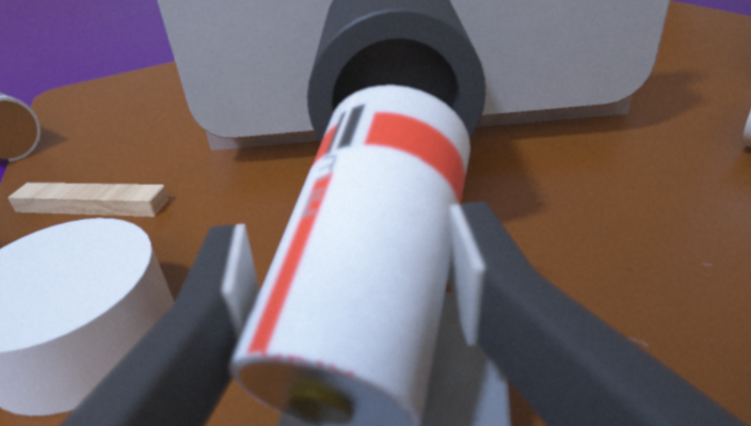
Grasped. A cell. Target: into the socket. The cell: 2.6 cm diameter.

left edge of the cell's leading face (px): (331, 139)
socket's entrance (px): (394, 103)
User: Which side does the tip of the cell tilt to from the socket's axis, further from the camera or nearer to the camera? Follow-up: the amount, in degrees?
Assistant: nearer, 15.8°
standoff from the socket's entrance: 21.4 mm
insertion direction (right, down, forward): [0.07, -0.59, 0.80]
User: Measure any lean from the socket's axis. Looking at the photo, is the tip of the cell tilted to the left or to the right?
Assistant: To the right.
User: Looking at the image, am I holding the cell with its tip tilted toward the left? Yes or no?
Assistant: No
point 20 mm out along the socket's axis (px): (398, 144)
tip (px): (397, 143)
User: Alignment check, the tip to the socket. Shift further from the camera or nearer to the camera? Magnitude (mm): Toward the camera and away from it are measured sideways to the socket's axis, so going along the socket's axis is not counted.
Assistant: further, 0.9 mm
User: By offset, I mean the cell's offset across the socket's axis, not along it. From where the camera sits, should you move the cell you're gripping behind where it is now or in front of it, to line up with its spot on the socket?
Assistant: Behind
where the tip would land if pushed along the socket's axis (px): (393, 99)
